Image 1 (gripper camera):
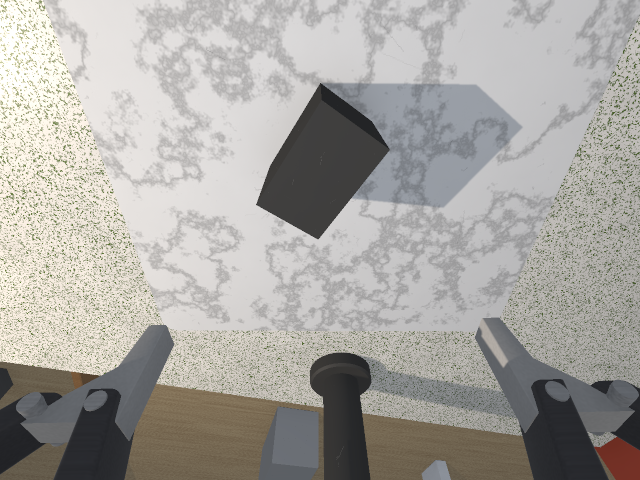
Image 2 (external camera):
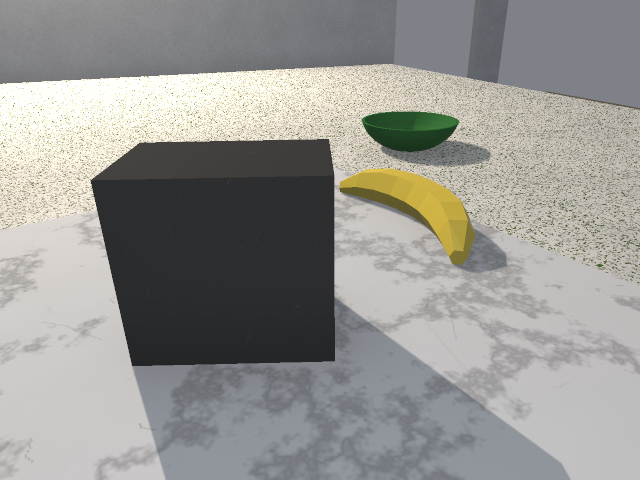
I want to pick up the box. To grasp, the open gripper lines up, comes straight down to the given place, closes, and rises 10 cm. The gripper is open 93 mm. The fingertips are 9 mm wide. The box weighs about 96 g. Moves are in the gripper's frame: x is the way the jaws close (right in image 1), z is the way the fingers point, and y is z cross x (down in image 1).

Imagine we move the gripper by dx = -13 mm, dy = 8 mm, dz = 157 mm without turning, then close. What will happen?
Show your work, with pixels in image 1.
Open fingertips: (239, 172) and (365, 169)
Their height above the table: 68 mm
Way in: a finger hits the box at (369, 170).
Answer: A finger hits the box on the way in.

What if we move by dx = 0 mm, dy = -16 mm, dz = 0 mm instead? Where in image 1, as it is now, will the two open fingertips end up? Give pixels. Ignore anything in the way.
(153, 294) and (493, 287)

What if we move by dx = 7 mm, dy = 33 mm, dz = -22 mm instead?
(195, 465) and (504, 459)

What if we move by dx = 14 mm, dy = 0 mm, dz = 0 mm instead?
(218, 334) and (526, 327)

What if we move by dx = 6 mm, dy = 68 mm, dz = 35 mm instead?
(246, 369) and (427, 365)
